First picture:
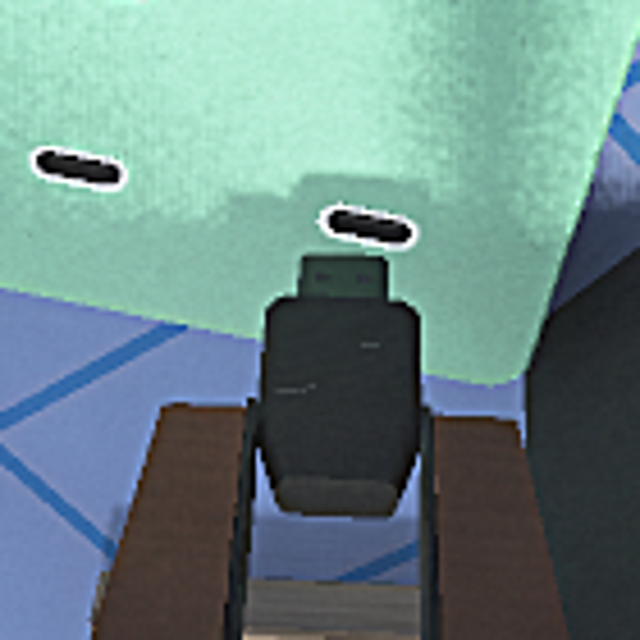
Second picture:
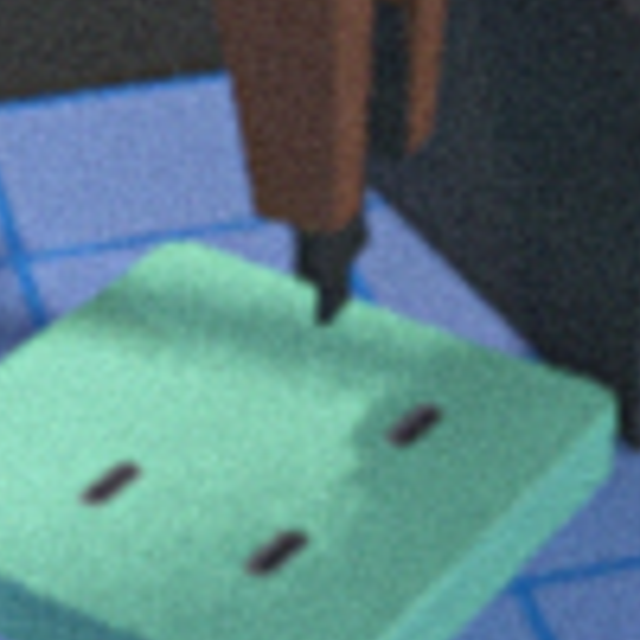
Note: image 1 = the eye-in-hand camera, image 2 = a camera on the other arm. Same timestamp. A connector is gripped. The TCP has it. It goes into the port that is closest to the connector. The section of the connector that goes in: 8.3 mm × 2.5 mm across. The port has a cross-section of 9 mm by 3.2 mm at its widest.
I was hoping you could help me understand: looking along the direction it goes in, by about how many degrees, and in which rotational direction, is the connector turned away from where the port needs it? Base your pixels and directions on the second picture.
9° counterclockwise
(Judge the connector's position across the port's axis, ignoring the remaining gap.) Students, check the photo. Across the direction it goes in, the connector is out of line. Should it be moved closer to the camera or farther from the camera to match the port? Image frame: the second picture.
Closer
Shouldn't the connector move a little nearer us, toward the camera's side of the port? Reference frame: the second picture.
Yes
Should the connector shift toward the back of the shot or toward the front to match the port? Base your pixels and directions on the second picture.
Toward the front
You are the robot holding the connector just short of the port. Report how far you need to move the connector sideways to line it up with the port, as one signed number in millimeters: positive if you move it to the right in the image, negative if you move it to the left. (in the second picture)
+10.1 mm
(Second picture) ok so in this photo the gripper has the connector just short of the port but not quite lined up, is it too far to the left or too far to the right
too far to the left
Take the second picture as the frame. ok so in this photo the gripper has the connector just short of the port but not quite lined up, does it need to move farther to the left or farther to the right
farther to the right
